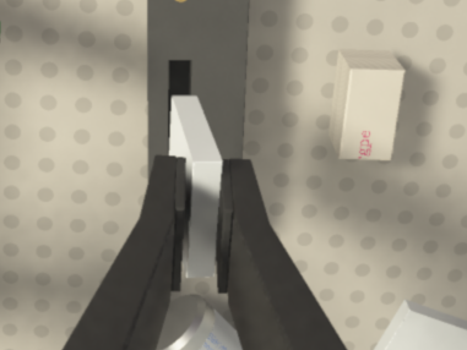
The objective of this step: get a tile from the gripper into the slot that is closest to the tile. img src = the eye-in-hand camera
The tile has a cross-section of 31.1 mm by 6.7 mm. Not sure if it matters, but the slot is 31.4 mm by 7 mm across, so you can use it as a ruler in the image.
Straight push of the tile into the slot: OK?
No. Swing the tile's back end 6 deg left, pivoting on its leading end. Roll it 2 deg counterclockwise, as seen from its back end. Then slide it straight in.
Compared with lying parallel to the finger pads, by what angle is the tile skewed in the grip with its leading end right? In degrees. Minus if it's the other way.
-8
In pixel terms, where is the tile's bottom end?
(181, 147)
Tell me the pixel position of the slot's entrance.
(179, 107)
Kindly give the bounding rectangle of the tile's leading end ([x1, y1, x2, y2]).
[167, 95, 196, 197]
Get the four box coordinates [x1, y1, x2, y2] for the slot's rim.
[167, 59, 191, 153]
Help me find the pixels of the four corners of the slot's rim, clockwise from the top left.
(168, 59), (191, 59), (190, 153), (167, 153)
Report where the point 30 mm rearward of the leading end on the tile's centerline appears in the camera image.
(198, 202)
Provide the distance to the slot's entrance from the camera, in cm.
25.3 cm
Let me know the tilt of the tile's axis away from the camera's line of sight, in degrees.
28 deg
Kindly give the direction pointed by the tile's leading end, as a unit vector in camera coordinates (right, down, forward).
[-0.15, -0.37, 0.92]
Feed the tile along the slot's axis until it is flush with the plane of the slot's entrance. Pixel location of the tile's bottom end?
(179, 107)
